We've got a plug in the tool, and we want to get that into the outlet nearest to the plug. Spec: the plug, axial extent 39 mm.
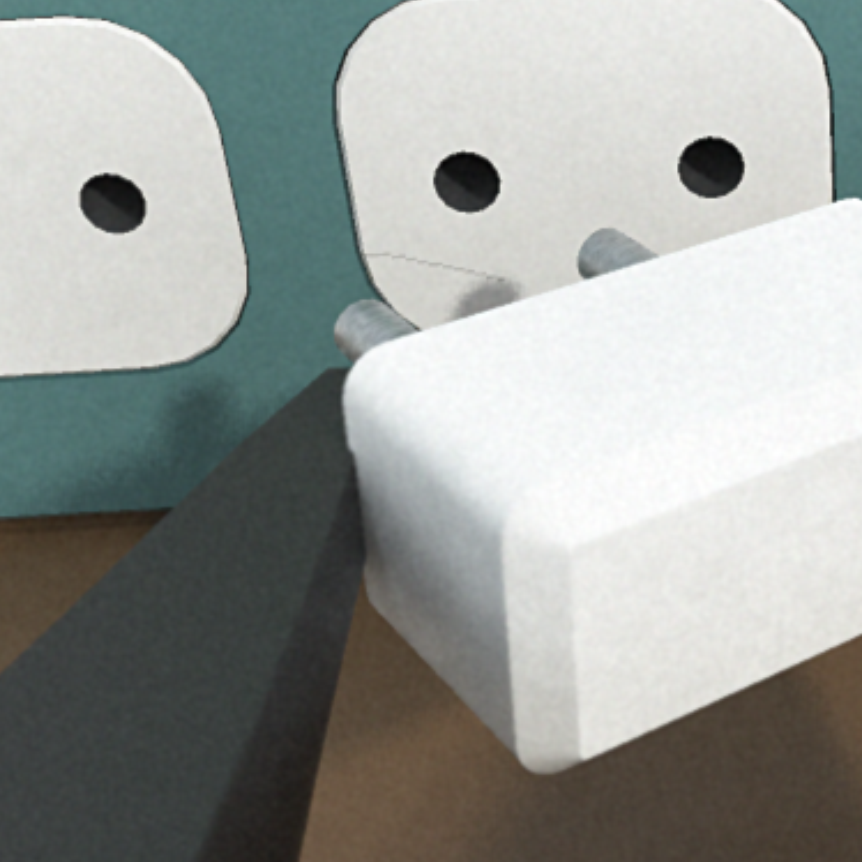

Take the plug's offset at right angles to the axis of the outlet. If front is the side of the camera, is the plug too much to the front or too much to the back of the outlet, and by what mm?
Too much to the back, 1.6 mm.

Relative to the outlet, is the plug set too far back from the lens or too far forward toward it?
Too far back from the lens, 1.6 mm.

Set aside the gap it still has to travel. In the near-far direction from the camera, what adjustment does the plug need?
Move it nearer the camera.

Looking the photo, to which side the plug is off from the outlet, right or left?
Left

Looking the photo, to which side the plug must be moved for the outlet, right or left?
Right

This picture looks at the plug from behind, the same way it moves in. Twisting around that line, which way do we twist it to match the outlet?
Counterclockwise.

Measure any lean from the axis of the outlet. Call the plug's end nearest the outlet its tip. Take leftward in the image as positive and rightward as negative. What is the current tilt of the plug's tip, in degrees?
34°

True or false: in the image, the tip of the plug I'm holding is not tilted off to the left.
False

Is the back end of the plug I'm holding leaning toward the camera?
Yes.

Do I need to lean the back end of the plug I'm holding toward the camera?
No.
